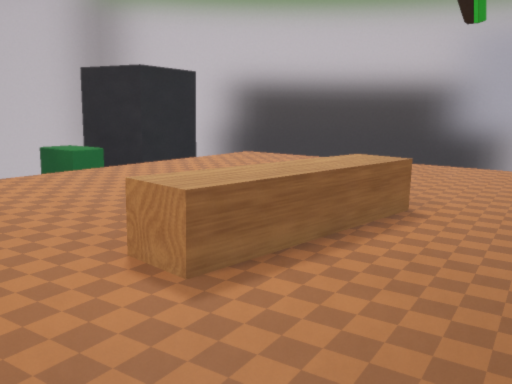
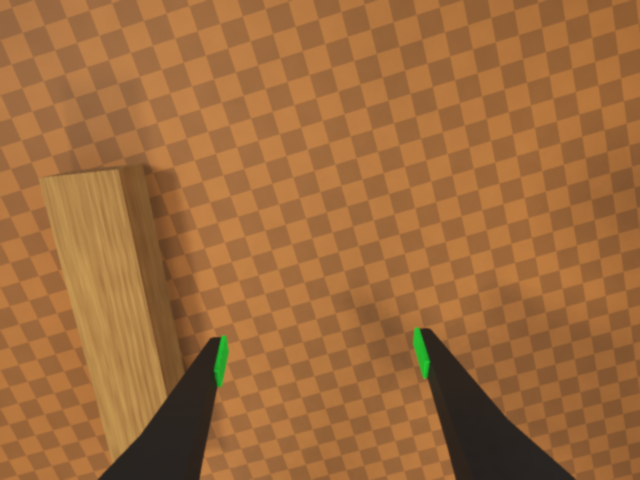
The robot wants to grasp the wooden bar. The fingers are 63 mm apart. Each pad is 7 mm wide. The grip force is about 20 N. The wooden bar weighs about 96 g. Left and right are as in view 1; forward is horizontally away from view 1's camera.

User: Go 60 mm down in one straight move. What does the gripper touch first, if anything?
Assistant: Nothing
